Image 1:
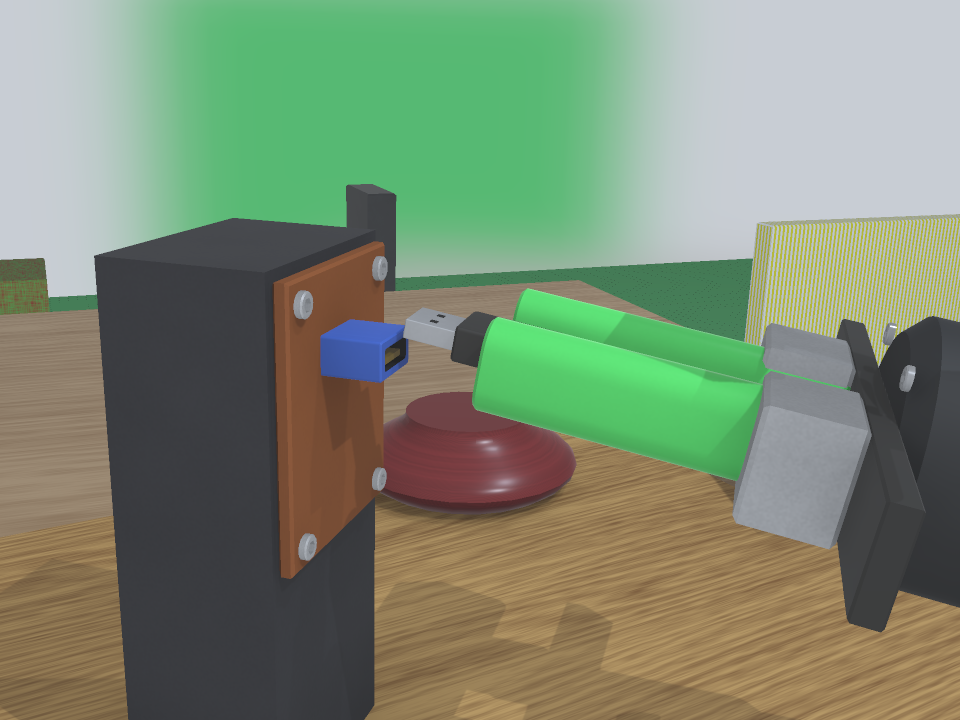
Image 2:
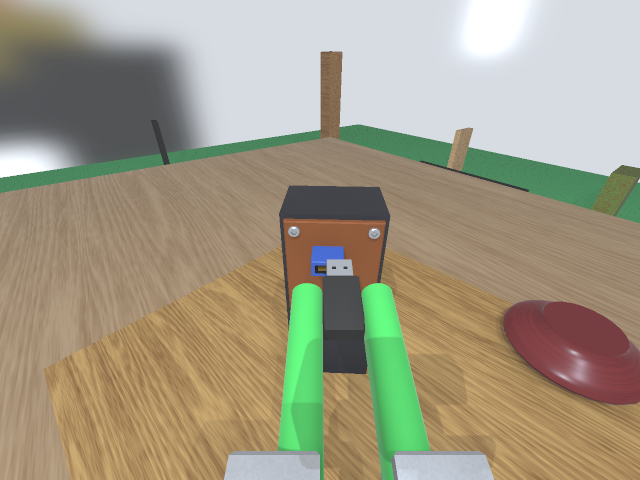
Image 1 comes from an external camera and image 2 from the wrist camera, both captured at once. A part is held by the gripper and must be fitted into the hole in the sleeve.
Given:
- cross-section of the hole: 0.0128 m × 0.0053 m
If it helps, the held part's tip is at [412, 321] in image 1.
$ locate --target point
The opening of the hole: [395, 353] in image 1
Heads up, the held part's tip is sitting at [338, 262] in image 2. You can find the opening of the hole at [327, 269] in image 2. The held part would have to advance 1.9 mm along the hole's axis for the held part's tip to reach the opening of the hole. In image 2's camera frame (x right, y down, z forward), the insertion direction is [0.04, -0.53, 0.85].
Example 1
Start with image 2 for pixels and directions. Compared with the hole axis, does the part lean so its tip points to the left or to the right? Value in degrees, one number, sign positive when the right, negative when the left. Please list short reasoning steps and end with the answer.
Tip at [338, 262]
30 mm back along its center line: [342, 315]
If it were straight, that would be at [340, 307]
The difference has a component of 2.7 px to the right
At about 2.5 px/mm, that's 2.7 / 2.5 = 1.1 mm
Its rear end leans asin(1.1 / 30) = 2° that way, so its tip points to the left
Answer: -2
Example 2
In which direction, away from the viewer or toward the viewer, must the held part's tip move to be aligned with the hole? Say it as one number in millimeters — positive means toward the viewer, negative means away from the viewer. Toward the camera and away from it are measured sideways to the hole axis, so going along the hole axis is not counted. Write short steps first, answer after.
Image 2: tip at [338, 262], hole at [327, 269]
Image 1: tip at [412, 321], hole at [395, 353]
Let g be the gap along the axis, d the offset away from image 2's camera, and s the offset to the right in image 2
s ≈ 5.7 mm
In image 2 it looks -3.8 mm out along the axis: 0.62 g + 0.79 d - 0.03 s = -3.8
In image 1 it looks 2.9 mm out along the axis: 0.94 g + 0.11 d + 0.33 s = 2.9
Solving: g = 1.8 mm, d = -6.0 mm
Answer: -6.0
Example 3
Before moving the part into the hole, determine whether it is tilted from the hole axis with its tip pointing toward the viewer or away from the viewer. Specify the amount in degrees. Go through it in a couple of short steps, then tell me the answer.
Tip at [338, 262]
30 mm back along its center line: [342, 315]
If it were straight, that would be at [340, 307]
The difference has a component of 8.4 px away from the viewer
At about 1.78 px/mm, that's 8.4 / 1.78 = 4.7 mm
Its rear end leans asin(4.7 / 30) = 9° that way, so its tip points toward the viewer
Answer: 9° toward
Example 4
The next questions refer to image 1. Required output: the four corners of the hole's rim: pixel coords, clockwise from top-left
[384, 349], [406, 335], [405, 357], [384, 372]
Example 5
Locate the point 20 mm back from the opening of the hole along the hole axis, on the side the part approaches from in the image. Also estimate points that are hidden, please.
[480, 363]
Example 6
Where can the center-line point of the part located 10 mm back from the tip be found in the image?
[454, 332]
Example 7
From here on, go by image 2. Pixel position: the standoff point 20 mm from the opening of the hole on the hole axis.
[326, 297]
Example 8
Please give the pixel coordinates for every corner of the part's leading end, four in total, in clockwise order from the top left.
[326, 259], [351, 259], [350, 265], [326, 265]
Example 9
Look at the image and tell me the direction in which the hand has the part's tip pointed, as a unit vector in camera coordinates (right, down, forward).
[0.00, -0.66, 0.75]
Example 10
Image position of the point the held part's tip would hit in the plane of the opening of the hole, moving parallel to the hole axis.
[338, 260]
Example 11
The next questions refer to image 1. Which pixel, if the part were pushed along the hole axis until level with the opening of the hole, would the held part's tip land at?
[404, 321]
